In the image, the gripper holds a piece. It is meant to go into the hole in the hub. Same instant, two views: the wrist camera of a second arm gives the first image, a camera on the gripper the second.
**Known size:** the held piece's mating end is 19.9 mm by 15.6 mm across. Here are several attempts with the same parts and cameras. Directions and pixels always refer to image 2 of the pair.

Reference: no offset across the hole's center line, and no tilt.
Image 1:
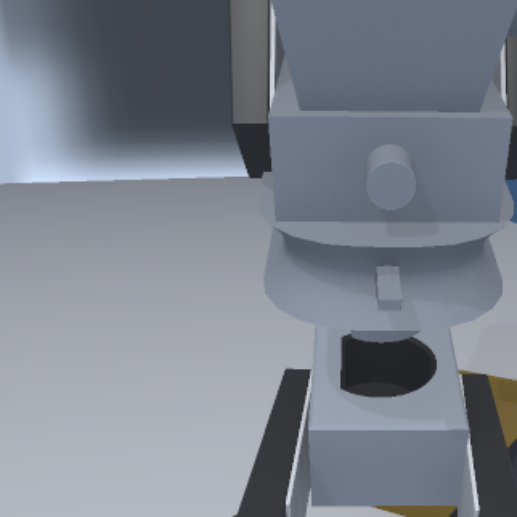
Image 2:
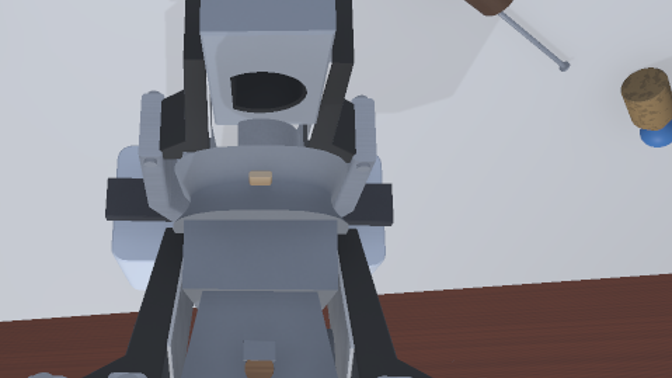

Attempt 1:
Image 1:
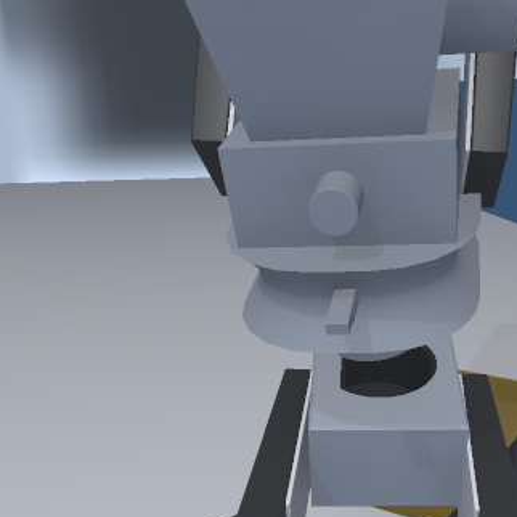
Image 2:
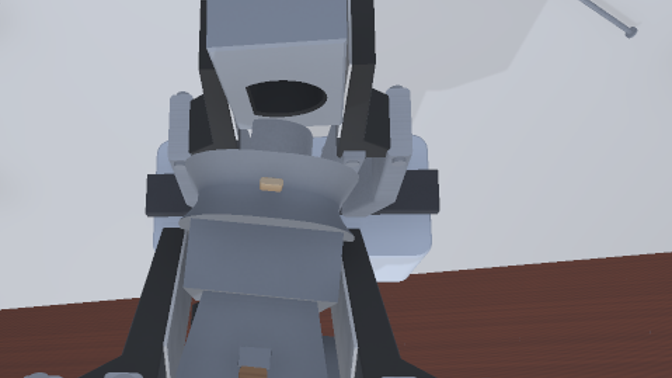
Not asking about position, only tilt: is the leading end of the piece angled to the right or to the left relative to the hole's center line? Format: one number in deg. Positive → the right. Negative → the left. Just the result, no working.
5.4
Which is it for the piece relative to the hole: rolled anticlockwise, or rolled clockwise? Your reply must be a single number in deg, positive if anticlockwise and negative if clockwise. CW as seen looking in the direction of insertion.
-7.5
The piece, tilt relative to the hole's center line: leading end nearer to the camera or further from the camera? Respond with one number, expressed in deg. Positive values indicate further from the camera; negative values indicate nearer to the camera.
0.0
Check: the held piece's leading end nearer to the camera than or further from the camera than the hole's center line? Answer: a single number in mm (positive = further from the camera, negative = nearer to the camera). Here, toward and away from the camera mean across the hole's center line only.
1.7
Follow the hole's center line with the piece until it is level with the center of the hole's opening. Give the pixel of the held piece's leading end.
(274, 102)
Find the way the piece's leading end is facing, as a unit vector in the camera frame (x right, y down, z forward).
[0.10, -0.99, 0.12]

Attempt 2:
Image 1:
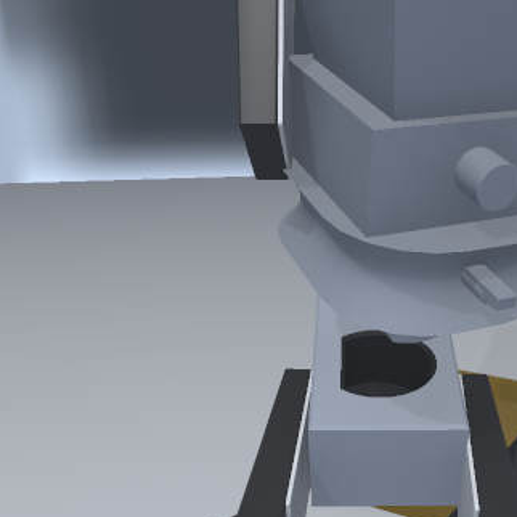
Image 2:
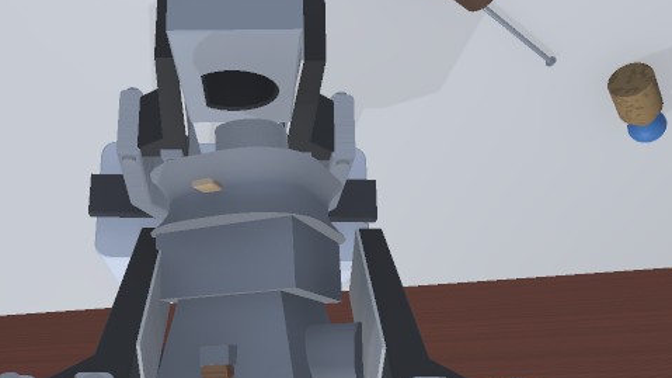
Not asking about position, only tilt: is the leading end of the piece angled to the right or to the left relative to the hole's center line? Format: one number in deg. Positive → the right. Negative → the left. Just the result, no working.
-2.6
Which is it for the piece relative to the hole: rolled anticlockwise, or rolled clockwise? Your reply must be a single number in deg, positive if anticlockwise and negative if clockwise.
22.7
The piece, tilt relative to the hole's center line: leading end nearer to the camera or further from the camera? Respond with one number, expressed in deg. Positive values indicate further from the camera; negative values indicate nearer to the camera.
-0.7
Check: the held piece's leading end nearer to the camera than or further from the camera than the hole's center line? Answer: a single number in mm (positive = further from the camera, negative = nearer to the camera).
0.1
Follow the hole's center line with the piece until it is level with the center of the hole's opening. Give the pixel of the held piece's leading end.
(248, 92)
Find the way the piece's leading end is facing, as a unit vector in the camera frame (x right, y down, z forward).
[-0.03, -0.99, 0.16]

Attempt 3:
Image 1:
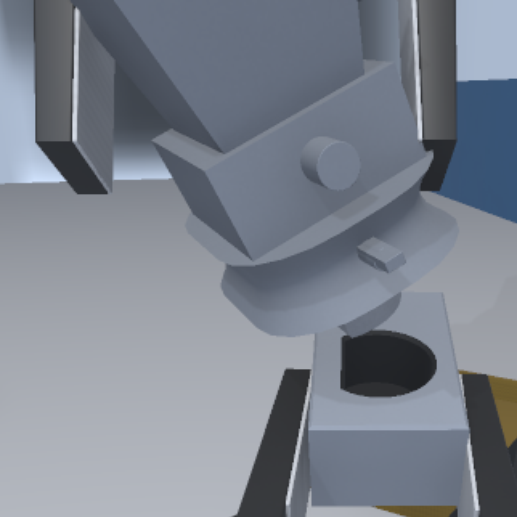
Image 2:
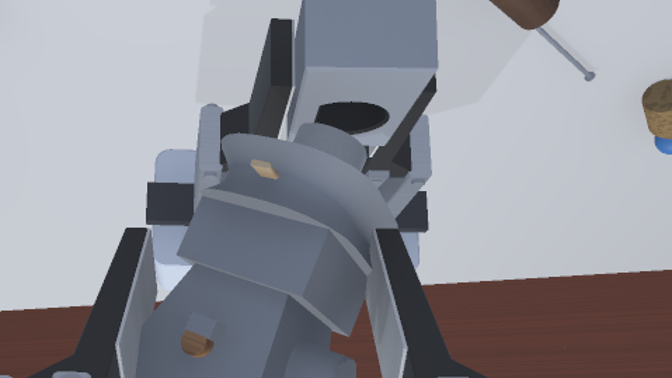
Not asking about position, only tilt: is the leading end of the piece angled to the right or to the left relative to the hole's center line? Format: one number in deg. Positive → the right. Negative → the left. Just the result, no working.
21.7
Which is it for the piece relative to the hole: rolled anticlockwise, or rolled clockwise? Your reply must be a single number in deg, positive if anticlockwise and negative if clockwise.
27.6
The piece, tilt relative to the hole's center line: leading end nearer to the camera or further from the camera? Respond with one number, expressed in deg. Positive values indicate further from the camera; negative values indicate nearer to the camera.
4.3
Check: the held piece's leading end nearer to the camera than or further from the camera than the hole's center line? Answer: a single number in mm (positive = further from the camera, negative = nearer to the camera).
-6.5
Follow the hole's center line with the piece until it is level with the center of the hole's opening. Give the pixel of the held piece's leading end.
(330, 110)
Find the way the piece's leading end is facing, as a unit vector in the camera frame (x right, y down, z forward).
[0.39, -0.91, 0.14]

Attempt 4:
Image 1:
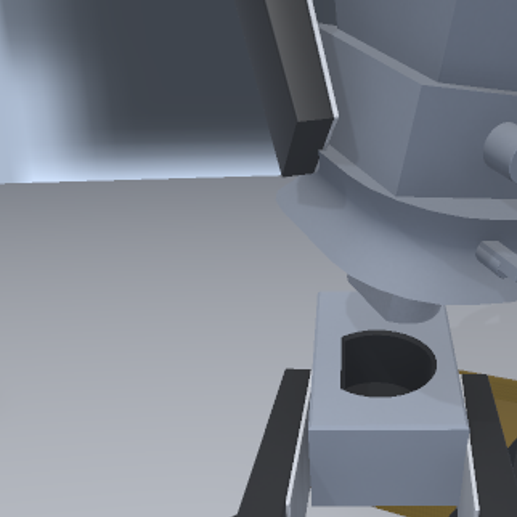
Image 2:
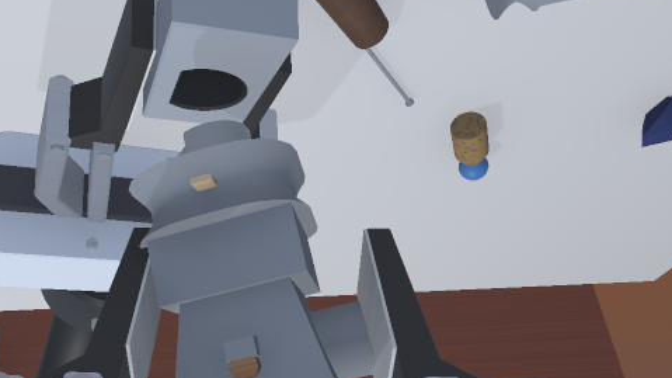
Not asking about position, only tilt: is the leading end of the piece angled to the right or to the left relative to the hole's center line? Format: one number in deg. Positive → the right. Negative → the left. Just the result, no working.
-11.7
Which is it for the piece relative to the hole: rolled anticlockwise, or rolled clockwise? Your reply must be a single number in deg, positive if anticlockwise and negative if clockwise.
27.3
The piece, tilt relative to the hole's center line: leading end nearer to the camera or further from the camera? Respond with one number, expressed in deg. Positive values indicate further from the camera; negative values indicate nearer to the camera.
1.3
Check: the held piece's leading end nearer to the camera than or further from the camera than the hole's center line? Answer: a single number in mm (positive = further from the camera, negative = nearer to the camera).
-1.3
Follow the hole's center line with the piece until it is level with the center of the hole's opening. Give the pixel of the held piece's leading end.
(211, 89)
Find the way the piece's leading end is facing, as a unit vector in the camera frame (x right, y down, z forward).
[-0.21, -0.96, 0.20]

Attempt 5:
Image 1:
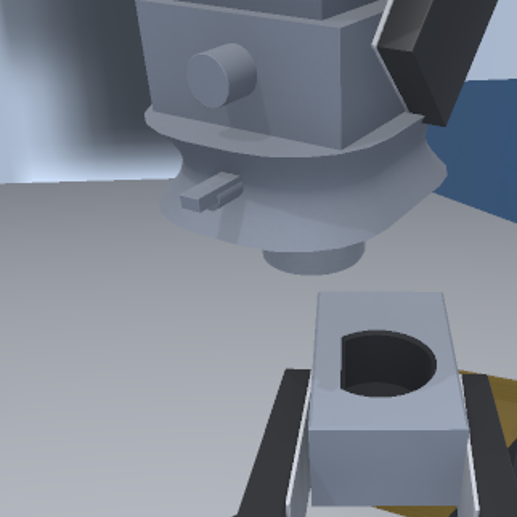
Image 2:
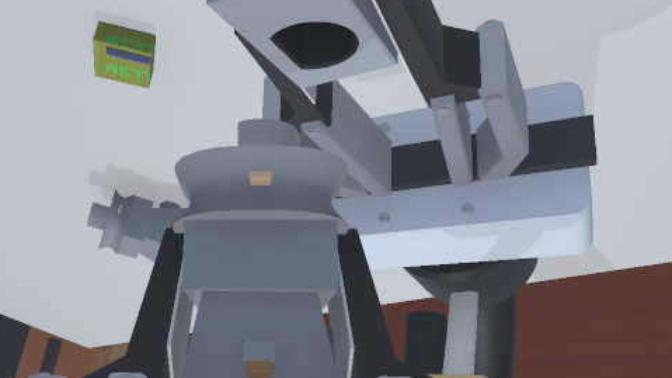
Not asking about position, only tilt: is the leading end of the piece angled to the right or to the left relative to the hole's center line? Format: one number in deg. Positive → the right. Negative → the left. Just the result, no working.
0.0
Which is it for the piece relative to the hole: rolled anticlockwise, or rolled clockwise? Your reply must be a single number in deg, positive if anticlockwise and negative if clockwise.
-29.4
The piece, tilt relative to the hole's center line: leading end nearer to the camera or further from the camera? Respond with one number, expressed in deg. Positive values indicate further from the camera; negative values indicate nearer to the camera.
0.0
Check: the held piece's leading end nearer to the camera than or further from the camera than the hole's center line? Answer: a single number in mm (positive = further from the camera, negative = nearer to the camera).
2.1
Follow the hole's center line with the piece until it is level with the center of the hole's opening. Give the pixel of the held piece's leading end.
(261, 52)
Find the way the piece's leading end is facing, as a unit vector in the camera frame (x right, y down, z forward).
[0.01, -0.98, 0.18]
